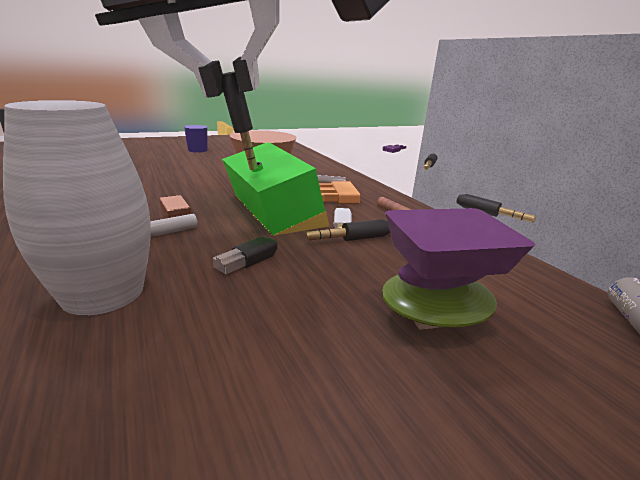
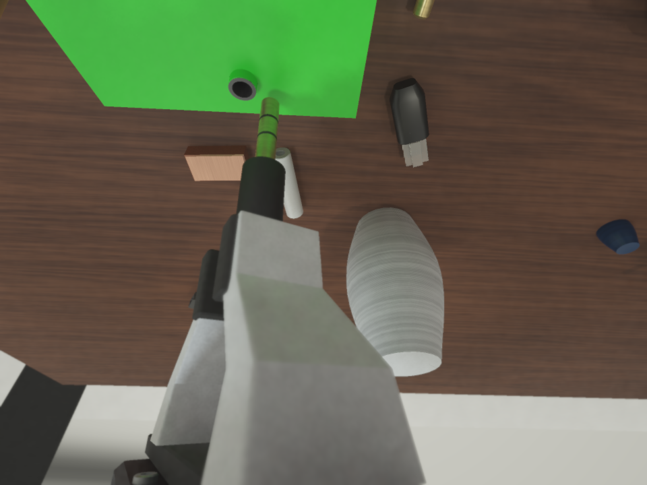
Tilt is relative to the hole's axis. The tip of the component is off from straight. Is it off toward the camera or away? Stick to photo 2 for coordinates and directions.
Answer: away
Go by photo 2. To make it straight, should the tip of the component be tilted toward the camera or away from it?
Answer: The tip should be tilted 3° toward the camera.
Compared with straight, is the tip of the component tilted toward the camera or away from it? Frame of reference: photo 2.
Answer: The tip is tilted 3° away from the camera.
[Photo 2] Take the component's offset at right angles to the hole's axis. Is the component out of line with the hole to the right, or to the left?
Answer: right
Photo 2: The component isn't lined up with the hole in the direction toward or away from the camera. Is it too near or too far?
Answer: Too far
